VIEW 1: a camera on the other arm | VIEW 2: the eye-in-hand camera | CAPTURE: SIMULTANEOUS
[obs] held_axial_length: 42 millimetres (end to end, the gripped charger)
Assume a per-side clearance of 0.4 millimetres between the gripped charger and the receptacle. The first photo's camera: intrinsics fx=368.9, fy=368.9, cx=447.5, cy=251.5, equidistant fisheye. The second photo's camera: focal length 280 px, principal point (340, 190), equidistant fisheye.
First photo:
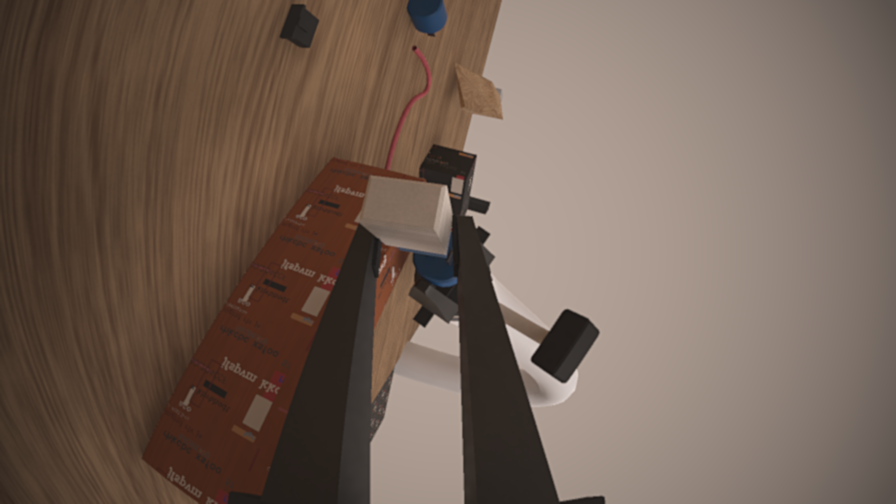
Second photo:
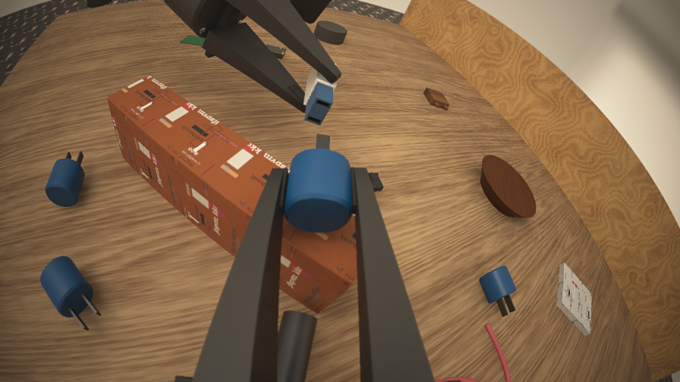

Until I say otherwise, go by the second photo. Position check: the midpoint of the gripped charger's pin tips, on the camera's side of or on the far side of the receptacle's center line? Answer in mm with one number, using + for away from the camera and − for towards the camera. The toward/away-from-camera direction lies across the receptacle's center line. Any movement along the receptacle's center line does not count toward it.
-0.6
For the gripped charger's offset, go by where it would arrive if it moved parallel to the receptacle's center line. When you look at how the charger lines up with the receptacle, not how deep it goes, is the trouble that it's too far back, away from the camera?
No
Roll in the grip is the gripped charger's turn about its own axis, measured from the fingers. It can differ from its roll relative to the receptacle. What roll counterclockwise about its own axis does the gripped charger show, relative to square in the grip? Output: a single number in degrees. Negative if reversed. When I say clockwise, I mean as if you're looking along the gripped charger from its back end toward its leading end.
-12
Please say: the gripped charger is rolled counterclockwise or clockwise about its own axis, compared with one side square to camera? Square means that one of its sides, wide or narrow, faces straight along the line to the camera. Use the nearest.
Clockwise
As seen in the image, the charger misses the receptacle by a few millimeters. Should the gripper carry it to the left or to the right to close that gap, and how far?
To the left, 2.3 mm
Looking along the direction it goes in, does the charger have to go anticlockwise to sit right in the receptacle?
No
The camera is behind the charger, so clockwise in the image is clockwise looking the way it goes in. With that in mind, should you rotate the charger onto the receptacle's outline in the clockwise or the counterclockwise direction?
Rotate it in the clockwise direction.
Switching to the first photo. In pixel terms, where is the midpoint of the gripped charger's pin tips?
(437, 250)
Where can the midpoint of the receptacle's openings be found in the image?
(425, 241)
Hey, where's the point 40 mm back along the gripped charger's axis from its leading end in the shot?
(442, 262)
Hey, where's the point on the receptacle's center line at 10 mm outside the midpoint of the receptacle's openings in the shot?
(428, 246)
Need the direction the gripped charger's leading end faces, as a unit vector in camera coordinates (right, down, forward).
[-0.05, -0.17, -0.98]
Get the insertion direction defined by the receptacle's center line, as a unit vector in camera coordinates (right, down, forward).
[-0.06, -0.17, -0.98]
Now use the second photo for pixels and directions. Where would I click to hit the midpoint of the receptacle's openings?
(318, 112)
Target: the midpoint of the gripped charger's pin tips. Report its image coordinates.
(320, 144)
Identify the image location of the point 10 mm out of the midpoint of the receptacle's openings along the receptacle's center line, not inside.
(317, 122)
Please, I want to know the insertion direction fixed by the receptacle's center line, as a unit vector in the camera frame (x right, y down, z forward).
[-0.02, -0.78, 0.62]
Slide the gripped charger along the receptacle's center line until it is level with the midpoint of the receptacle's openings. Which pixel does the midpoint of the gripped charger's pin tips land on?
(322, 111)
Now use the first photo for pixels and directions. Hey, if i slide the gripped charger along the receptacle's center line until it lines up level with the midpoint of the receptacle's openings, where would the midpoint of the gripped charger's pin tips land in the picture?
(430, 237)
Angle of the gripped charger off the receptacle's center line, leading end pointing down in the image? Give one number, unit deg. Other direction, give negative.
0
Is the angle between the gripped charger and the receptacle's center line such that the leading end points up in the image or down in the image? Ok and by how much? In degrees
0°
